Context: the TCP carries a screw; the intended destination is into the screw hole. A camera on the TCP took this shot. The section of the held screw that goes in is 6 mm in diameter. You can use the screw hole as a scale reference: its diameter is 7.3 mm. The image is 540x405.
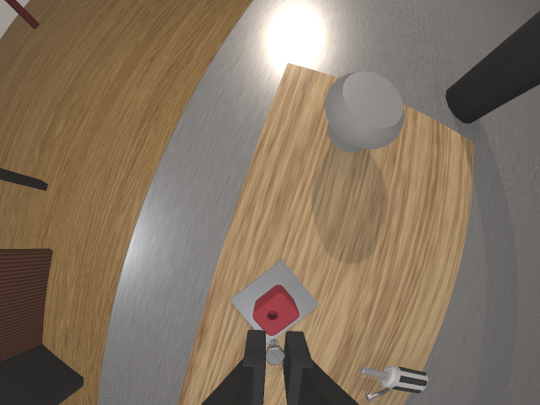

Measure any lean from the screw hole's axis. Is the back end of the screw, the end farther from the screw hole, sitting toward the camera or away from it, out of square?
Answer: Toward the camera
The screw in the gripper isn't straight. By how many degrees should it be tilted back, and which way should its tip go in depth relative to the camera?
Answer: 9.4°, tip toward the camera
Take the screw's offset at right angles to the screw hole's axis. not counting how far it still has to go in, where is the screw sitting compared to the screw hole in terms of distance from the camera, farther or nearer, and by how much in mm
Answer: farther, 2 mm
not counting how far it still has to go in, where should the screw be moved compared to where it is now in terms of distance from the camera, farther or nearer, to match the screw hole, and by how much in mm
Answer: nearer, 2 mm
